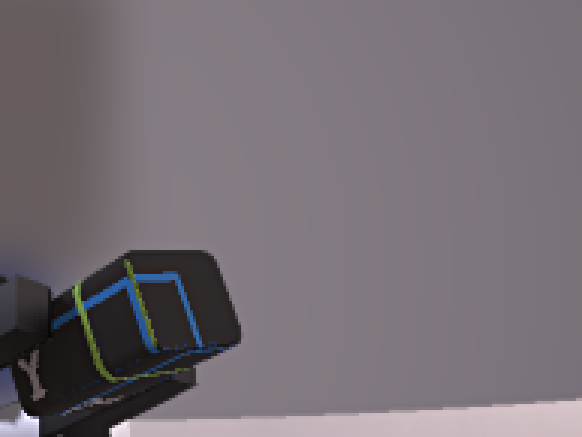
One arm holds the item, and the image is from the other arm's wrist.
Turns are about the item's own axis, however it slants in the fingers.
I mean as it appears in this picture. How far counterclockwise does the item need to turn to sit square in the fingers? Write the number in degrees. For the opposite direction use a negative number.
-20
